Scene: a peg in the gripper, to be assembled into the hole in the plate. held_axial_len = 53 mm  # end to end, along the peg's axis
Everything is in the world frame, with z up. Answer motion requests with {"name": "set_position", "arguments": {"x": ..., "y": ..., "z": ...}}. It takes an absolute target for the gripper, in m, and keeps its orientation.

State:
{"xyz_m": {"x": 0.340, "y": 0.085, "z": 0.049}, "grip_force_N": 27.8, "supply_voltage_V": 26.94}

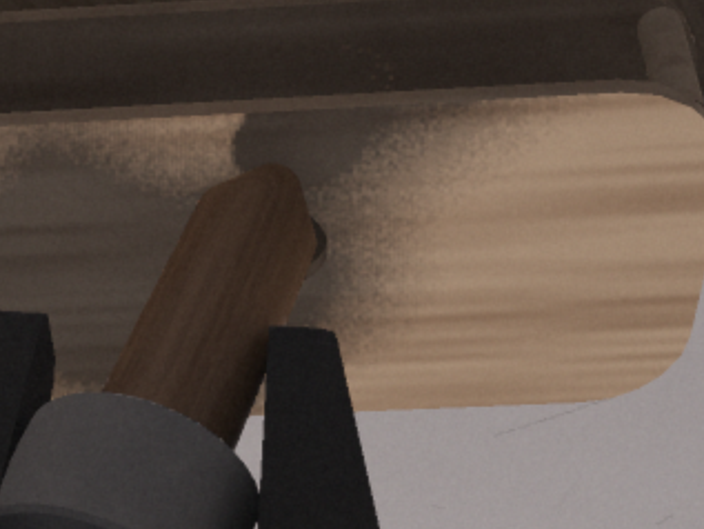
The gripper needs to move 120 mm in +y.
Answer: {"name": "set_position", "arguments": {"x": 0.340, "y": 0.205, "z": 0.049}}
